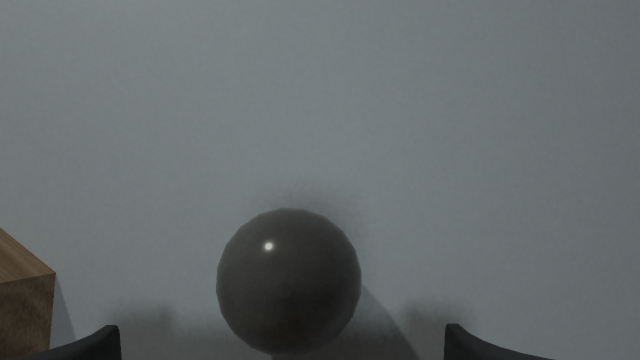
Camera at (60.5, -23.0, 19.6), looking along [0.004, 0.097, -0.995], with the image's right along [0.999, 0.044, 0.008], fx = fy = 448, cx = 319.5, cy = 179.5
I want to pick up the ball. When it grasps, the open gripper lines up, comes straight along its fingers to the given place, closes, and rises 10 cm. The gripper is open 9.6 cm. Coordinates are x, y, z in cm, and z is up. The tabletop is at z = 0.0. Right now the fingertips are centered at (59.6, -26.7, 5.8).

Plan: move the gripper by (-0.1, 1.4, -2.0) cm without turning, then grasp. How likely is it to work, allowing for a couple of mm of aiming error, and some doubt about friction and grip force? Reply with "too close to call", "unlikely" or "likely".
too close to call

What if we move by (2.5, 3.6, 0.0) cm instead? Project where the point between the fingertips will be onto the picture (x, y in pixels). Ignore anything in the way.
(370, 229)
